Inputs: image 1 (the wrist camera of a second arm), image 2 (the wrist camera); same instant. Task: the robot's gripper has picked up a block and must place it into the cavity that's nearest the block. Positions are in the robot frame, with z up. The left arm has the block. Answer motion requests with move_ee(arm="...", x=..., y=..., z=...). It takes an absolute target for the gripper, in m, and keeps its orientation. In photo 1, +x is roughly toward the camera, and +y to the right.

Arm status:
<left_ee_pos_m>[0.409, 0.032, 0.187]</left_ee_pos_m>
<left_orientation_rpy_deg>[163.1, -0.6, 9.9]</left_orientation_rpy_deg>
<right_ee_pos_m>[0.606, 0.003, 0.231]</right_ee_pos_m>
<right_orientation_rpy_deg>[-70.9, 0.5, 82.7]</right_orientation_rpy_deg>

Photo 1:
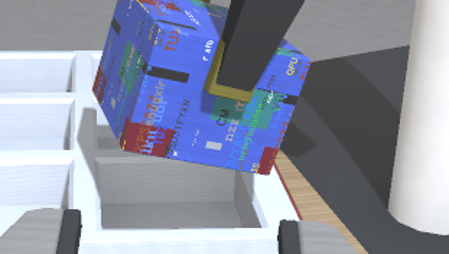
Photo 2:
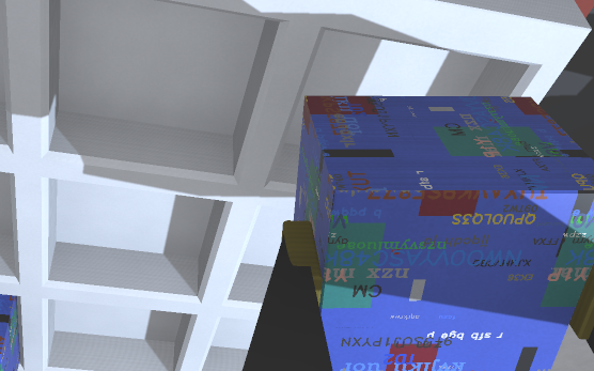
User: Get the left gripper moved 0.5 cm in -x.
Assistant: move_ee(arm="left", x=0.404, y=0.032, z=0.187)
